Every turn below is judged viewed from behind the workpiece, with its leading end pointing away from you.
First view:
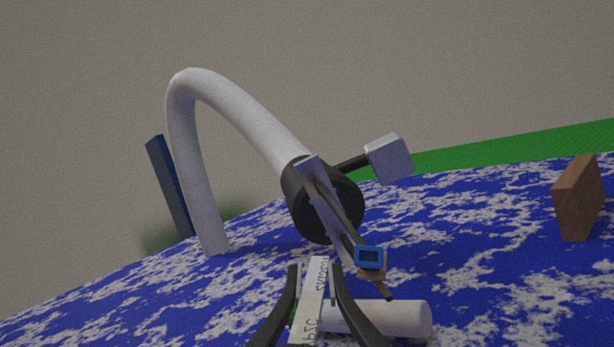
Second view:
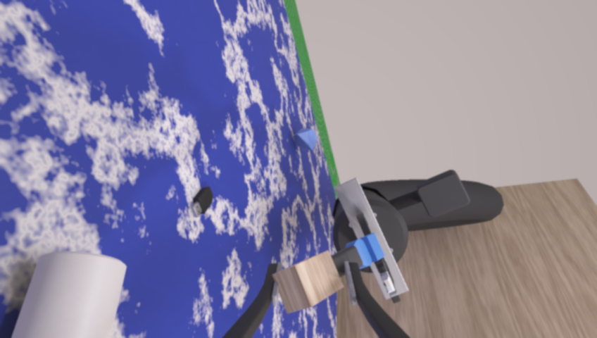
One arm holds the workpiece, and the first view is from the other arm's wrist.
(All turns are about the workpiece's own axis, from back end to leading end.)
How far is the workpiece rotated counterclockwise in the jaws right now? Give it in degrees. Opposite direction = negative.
28
